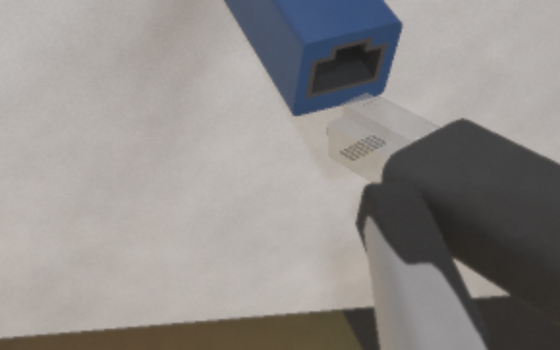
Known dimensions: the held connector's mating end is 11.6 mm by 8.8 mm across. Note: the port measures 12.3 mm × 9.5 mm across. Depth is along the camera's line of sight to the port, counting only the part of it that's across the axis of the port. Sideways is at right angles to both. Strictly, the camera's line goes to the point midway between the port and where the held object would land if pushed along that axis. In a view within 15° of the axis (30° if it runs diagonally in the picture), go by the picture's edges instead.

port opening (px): (345, 70)
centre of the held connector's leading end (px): (353, 125)
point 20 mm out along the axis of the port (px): (403, 153)
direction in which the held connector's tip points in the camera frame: [-0.50, -0.42, 0.76]
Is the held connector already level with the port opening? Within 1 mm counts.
no
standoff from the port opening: 11 mm
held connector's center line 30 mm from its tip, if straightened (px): (450, 272)
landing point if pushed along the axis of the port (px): (323, 80)
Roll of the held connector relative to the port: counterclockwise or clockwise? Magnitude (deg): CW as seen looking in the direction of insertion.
0°
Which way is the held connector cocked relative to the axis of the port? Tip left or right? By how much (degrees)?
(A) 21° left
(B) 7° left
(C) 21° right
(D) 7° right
A
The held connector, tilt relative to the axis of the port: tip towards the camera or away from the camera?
away
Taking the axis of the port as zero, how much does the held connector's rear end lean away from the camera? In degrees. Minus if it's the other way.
-7
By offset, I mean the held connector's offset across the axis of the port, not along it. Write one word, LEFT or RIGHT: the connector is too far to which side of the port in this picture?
LEFT
